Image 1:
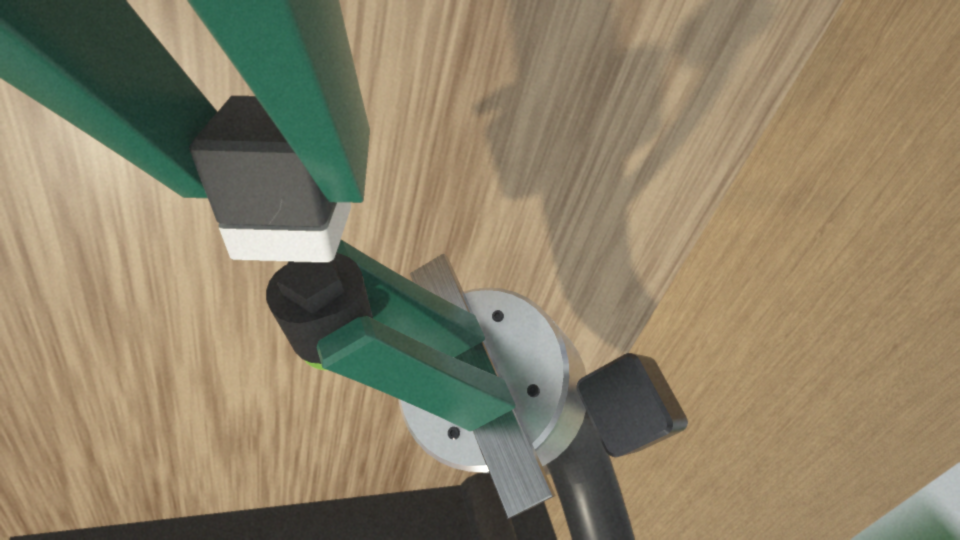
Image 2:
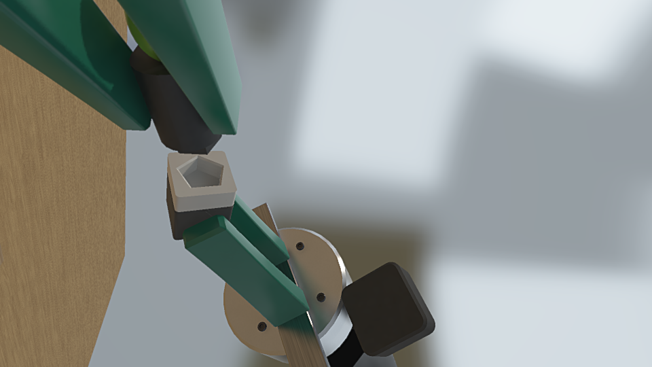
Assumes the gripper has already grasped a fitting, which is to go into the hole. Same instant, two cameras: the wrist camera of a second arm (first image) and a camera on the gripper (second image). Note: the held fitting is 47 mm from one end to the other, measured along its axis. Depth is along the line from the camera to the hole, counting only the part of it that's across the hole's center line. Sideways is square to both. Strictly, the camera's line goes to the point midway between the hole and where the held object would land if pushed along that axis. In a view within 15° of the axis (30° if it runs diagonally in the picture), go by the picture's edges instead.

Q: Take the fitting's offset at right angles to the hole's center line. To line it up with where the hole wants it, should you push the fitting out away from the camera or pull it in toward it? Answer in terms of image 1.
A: Pull in
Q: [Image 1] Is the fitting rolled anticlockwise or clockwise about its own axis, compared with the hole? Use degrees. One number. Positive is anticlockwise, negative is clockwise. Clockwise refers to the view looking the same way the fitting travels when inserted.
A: -24
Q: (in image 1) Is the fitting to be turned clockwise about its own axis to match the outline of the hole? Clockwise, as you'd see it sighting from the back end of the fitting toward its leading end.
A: no
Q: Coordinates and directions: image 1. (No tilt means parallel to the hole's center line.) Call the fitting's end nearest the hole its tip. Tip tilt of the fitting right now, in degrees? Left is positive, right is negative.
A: +4°
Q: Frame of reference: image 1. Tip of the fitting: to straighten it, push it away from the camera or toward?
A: Away
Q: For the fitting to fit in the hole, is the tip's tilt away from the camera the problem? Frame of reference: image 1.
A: No
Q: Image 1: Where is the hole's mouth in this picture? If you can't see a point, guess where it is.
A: (294, 229)
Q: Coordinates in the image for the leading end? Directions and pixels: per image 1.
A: (309, 272)
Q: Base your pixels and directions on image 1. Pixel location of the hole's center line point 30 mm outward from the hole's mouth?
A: (320, 330)
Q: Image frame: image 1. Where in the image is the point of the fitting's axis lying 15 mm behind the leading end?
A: (322, 304)
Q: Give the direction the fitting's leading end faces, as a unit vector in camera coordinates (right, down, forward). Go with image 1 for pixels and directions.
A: [0.06, -0.53, -0.85]
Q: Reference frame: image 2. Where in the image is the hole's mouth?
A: (202, 172)
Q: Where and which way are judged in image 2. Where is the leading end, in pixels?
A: (198, 141)
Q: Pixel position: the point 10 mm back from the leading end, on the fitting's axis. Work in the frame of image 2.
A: (190, 114)
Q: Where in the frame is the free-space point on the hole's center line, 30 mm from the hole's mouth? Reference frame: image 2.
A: (211, 95)
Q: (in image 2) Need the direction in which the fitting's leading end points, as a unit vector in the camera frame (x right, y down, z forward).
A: [-0.04, 0.65, 0.76]
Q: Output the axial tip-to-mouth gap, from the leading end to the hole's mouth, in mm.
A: 13
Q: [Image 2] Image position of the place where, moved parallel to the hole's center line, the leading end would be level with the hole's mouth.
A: (195, 172)
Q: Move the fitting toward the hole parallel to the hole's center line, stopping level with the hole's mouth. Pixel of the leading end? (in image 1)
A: (296, 223)
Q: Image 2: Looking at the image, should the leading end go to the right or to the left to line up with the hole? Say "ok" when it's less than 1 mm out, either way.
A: right
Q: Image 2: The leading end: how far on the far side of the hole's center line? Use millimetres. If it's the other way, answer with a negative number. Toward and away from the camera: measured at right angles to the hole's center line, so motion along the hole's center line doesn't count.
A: 0
